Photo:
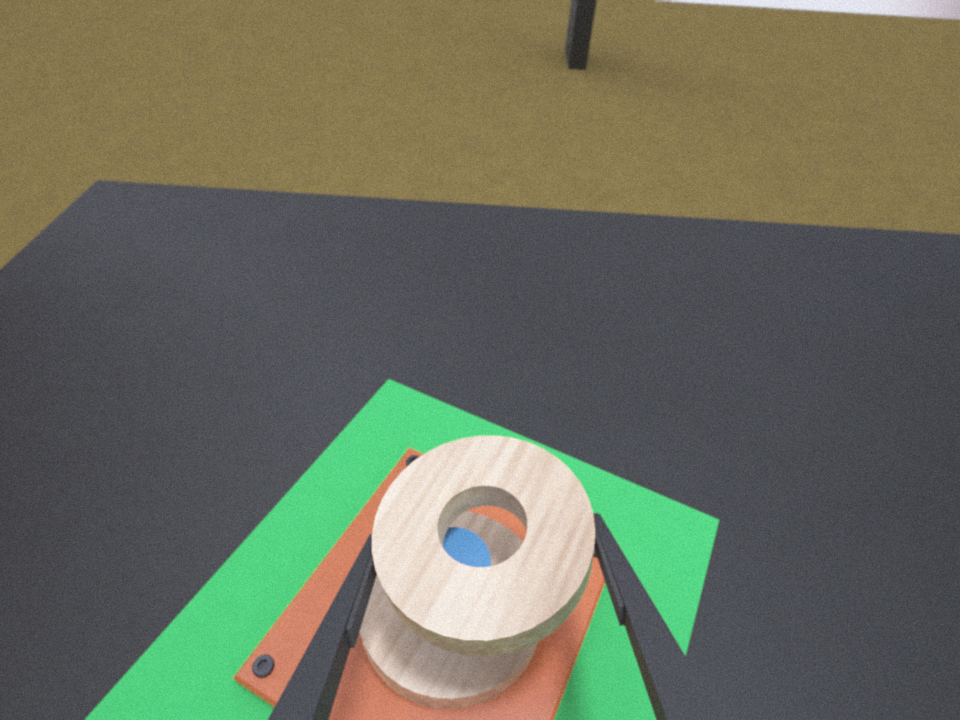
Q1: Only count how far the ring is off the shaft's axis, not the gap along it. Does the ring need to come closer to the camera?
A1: Yes.
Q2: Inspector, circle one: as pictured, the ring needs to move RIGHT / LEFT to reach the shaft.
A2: Left
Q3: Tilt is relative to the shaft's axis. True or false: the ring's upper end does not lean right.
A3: true
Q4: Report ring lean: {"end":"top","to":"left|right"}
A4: {"end":"top","to":"left"}
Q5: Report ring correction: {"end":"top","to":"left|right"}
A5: {"end":"top","to":"right"}
